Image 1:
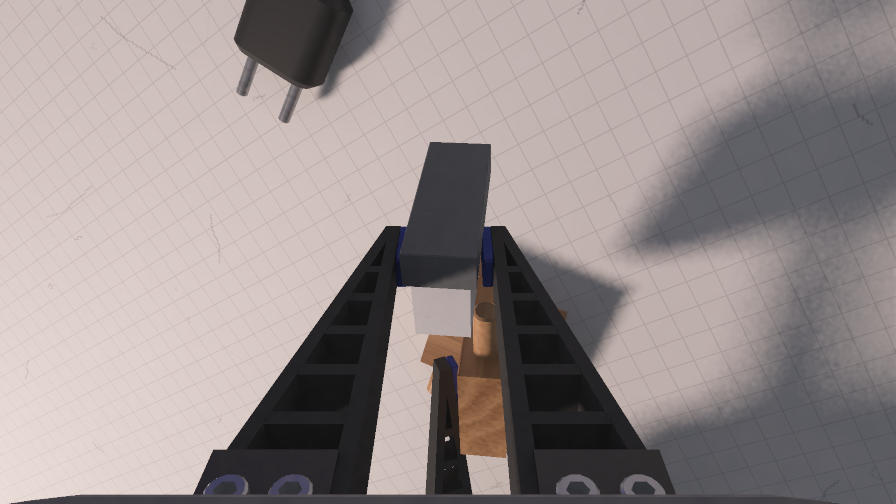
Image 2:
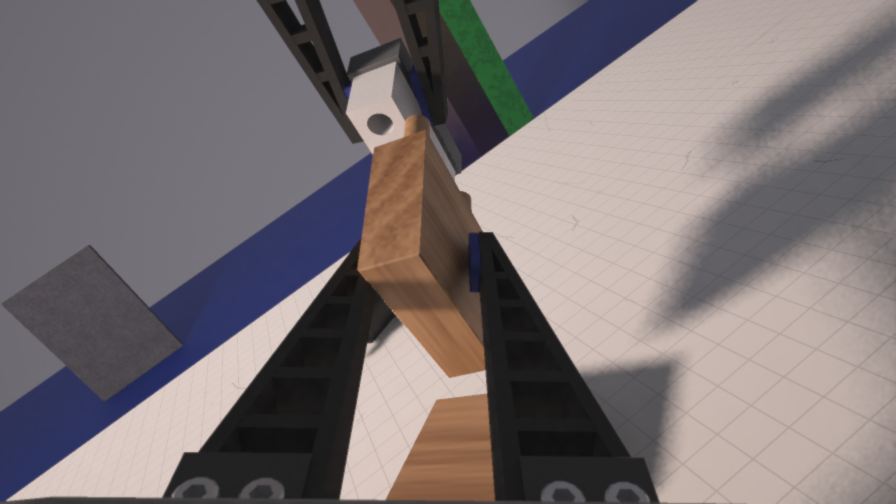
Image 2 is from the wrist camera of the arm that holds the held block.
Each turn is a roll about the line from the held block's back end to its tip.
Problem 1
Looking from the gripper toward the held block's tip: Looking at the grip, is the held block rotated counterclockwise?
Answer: yes

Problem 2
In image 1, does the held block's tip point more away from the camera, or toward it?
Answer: toward

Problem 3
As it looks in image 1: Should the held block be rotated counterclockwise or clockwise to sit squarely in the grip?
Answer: counterclockwise
